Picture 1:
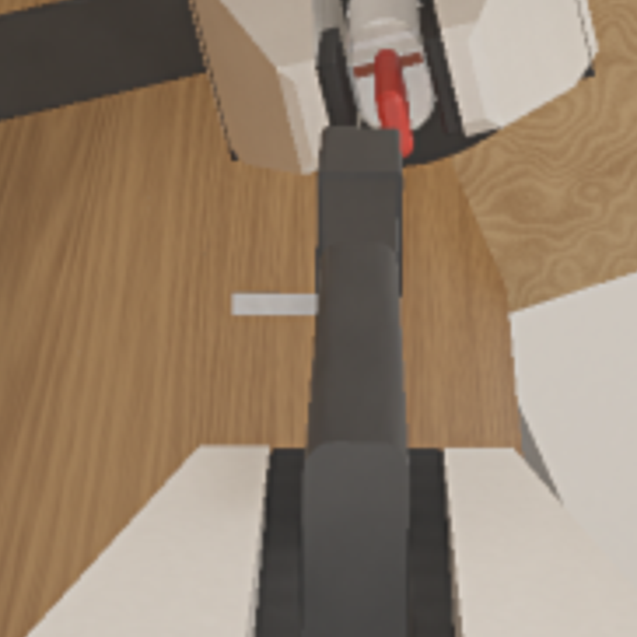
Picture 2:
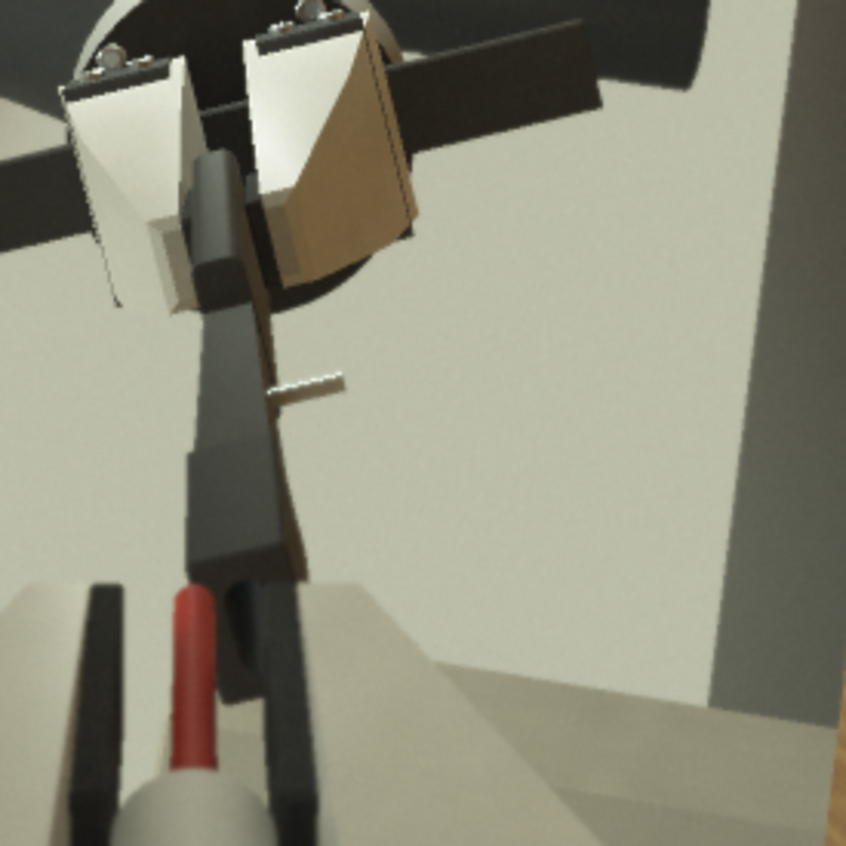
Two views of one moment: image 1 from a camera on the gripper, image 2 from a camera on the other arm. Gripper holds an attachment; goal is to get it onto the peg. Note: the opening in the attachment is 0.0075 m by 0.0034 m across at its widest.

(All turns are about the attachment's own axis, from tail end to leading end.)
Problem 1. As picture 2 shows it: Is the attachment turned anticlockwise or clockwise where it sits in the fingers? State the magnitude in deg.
0.0°

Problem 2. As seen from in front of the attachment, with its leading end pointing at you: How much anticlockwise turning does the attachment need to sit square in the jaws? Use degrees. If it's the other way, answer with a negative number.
0.0

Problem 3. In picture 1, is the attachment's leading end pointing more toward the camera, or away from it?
Away
